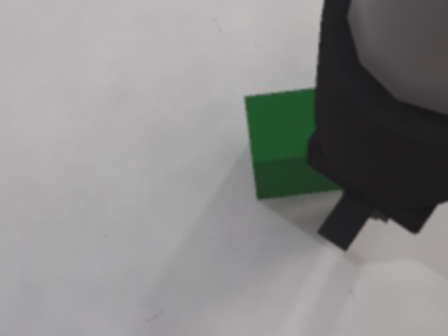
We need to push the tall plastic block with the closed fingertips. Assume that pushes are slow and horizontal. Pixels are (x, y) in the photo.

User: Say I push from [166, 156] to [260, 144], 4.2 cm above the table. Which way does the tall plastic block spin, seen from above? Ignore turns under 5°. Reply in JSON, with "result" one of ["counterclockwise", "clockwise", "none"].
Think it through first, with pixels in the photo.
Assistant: In the photo, it goes mostly right.
The center of mass is at [302, 145]. Projected to the push's height, it's at [303, 139].
The push's line passes through the center of mass.
Pushing right, through the center of mass, slides it with almost no turn.
Answer: {"result": "none"}
